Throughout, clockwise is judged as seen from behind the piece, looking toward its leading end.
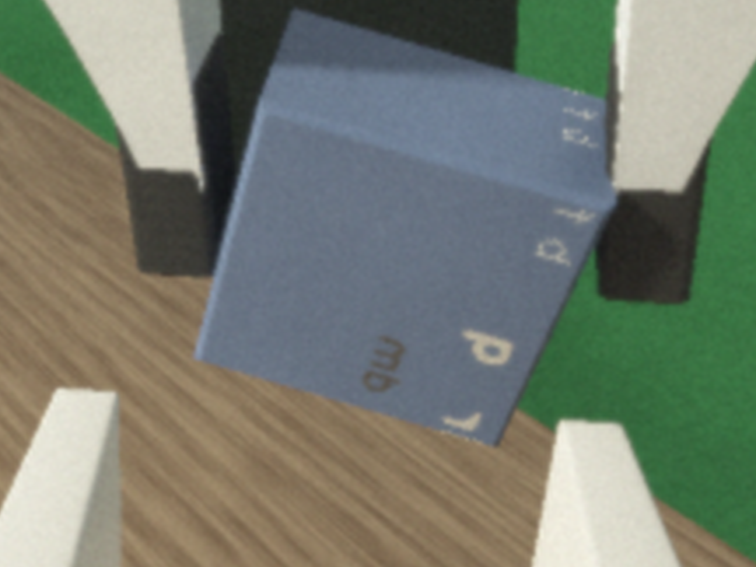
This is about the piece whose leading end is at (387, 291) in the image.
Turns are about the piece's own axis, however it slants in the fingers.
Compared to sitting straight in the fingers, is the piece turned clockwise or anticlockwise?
Anticlockwise

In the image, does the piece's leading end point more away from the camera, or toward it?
Toward
